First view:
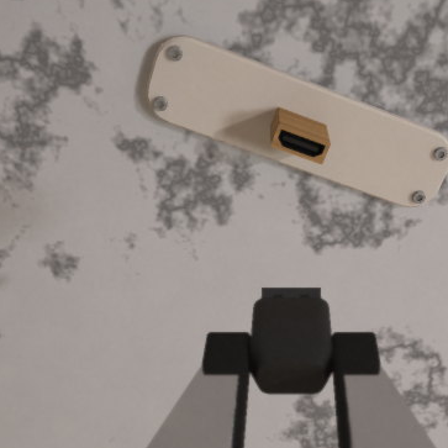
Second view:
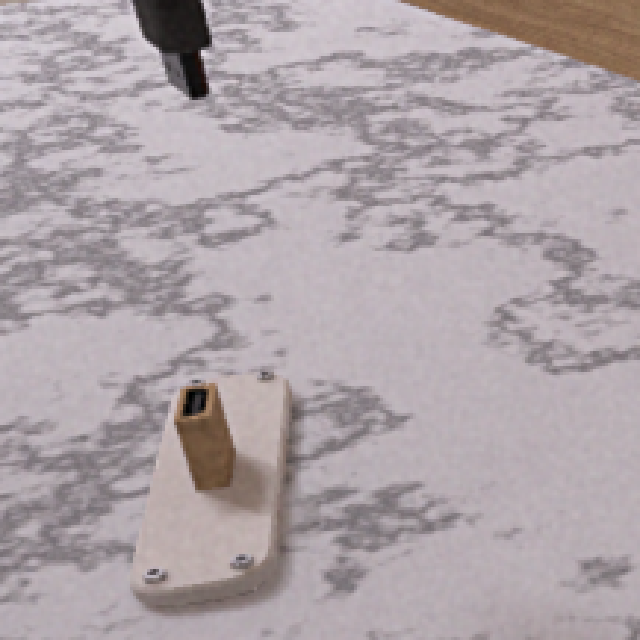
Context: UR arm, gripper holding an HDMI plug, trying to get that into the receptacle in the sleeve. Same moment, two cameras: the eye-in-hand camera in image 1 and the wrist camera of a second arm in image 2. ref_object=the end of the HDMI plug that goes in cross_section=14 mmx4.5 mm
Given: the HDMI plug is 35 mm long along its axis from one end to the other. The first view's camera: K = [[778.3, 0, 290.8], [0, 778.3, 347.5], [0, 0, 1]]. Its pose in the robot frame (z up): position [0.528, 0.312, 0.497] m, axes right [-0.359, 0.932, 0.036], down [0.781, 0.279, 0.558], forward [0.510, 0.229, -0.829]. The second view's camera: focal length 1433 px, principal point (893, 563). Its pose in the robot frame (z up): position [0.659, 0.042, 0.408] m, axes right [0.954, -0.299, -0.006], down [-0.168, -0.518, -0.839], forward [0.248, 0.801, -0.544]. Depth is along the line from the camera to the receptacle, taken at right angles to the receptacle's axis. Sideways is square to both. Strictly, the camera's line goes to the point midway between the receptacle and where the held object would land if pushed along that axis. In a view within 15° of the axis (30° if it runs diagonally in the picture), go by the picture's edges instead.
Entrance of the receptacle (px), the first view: (300, 144)
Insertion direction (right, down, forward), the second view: [0.01, 0.84, 0.54]

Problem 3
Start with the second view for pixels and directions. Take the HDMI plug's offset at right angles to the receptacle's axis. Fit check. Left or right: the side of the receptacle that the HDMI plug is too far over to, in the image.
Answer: Right

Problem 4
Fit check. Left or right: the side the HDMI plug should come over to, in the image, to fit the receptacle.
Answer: Left
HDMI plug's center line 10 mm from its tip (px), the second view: (176, 36)
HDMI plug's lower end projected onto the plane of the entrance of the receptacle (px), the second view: (272, 391)
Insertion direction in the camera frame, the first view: [-0.04, -0.56, 0.83]
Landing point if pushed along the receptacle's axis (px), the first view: (283, 191)
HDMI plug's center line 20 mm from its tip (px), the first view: (291, 339)
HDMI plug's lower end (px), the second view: (191, 90)
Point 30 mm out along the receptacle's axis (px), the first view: (306, 183)

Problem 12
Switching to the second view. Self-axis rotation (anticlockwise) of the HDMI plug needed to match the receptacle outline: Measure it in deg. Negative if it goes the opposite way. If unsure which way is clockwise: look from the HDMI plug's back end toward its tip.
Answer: -21
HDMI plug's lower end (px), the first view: (291, 295)
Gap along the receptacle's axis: 64.2 mm
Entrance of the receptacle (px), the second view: (195, 401)
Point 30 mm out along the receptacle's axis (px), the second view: (155, 268)
